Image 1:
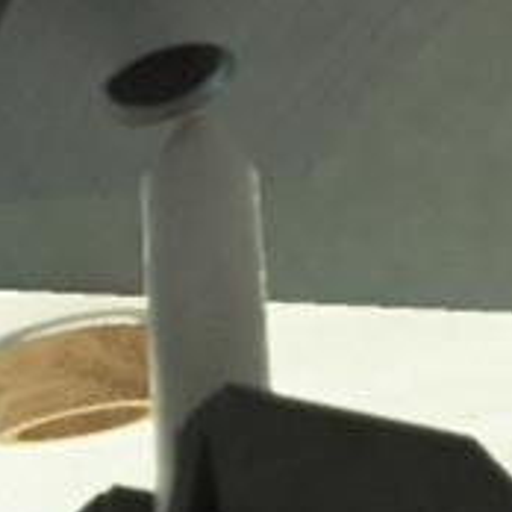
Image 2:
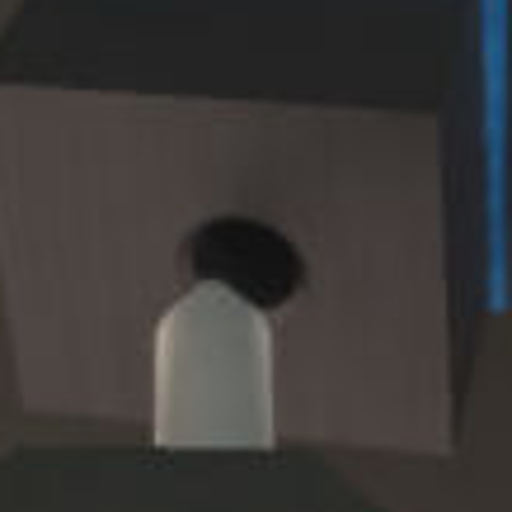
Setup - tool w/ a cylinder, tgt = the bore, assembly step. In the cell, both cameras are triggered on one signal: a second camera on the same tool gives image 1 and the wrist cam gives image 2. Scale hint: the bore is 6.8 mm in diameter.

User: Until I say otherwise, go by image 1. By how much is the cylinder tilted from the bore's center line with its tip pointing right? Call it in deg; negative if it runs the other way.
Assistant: 11
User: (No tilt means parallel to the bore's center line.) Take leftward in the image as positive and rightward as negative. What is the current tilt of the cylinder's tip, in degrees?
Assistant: -11°
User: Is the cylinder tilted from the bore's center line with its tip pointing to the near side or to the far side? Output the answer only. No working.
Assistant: far side
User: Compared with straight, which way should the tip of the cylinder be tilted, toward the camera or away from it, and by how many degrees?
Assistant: Toward the camera, 11°
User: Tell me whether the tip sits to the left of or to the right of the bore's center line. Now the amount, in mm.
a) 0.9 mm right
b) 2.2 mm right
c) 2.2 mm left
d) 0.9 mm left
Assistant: a
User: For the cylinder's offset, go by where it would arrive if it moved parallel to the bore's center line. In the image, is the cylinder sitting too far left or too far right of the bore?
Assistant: Right
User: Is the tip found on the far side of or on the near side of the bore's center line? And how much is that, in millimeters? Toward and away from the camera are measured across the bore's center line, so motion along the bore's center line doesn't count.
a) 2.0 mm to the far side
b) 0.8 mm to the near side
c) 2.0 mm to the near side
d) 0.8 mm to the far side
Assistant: d
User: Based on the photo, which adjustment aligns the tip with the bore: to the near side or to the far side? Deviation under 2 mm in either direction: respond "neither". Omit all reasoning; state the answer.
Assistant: neither
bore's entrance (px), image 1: (167, 85)
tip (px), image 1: (195, 126)
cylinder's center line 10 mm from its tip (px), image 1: (204, 277)
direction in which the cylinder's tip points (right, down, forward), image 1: [-0.01, -0.93, 0.36]
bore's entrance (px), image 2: (242, 272)
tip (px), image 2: (212, 294)
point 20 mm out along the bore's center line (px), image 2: (149, 501)
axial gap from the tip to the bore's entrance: 2.5 mm
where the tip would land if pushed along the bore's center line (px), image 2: (223, 268)
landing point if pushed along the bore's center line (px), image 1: (183, 87)
